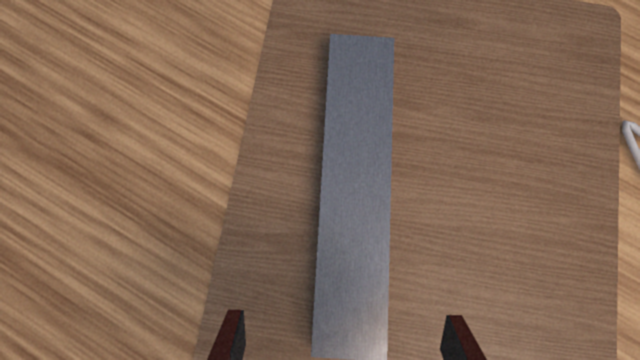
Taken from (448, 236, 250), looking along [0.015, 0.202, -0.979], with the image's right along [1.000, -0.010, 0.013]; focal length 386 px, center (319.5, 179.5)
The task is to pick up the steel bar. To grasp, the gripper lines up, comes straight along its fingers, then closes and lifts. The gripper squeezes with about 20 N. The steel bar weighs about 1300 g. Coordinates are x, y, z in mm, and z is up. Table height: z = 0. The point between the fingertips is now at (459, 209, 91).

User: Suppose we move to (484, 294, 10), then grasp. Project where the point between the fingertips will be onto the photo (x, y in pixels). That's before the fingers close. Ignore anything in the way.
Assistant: (370, 166)

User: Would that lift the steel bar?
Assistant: Yes
